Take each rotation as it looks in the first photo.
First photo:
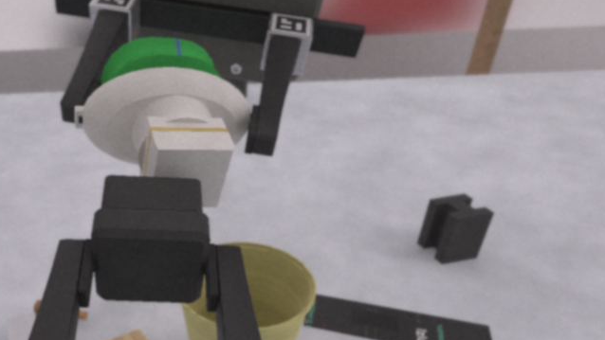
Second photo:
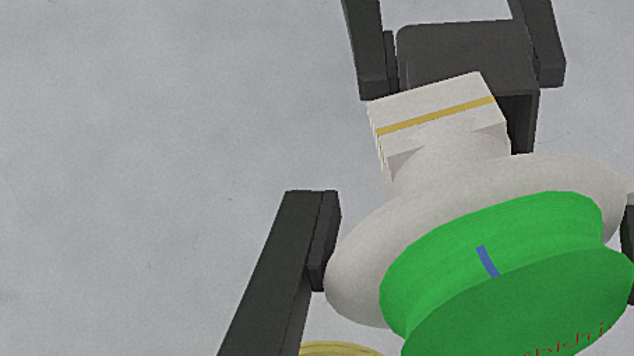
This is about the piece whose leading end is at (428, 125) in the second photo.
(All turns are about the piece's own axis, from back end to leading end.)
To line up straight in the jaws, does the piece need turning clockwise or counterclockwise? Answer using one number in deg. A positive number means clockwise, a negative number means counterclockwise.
-5.0

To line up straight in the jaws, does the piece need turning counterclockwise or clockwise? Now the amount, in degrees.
5.0° counterclockwise
